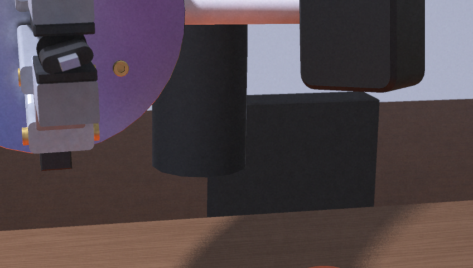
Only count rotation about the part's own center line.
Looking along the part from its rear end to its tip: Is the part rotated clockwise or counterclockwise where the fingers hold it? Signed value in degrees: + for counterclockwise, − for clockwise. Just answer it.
-13.7

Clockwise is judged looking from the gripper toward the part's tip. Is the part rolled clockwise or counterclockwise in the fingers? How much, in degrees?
clockwise, 13.7 degrees

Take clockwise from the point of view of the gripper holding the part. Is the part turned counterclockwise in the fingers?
no
